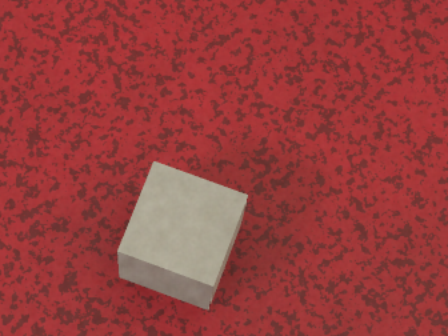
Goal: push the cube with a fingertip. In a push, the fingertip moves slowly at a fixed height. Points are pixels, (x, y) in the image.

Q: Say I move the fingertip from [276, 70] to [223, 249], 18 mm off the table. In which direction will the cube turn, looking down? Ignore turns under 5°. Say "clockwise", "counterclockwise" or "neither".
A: clockwise
